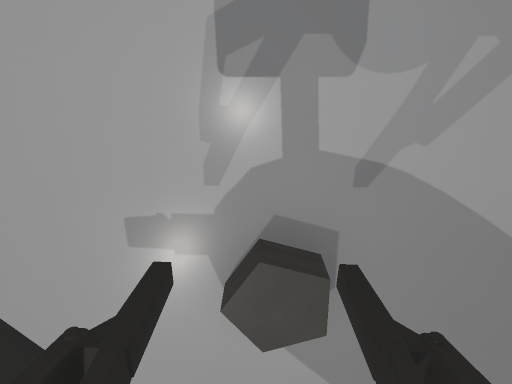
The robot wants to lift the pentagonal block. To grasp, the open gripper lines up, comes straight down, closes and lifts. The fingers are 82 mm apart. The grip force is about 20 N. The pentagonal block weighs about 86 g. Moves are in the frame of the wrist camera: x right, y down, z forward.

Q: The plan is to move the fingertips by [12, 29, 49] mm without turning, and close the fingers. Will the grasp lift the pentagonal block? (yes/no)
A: yes

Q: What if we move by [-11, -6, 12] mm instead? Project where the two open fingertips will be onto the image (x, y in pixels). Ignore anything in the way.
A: [158, 255] and [310, 257]

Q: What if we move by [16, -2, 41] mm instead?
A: [216, 252] and [343, 254]
